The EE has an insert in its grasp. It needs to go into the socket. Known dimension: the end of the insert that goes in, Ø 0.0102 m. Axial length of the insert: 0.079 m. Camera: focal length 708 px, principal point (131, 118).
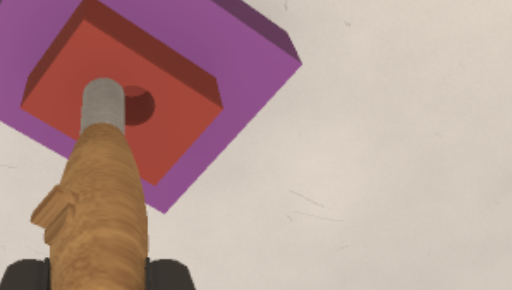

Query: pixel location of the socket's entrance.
(132, 106)

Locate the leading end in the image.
(103, 94)

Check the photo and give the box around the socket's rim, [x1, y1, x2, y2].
[108, 85, 155, 125]

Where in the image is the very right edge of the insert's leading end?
(123, 94)

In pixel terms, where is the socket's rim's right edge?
(155, 106)

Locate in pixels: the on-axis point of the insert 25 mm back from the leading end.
(101, 158)

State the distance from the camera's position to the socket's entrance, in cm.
17.8 cm

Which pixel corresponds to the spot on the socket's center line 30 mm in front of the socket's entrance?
(133, 174)

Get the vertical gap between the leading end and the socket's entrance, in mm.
1.3

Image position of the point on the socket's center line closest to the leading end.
(132, 108)

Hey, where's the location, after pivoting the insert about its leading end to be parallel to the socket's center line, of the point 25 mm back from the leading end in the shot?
(100, 149)

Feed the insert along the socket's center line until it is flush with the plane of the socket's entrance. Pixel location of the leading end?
(103, 91)

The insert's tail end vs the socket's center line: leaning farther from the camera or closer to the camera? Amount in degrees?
6 degrees farther

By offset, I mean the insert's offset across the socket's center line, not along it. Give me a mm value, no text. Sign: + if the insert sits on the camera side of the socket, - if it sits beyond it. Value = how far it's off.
3.9

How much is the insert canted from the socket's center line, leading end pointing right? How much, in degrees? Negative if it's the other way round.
-1
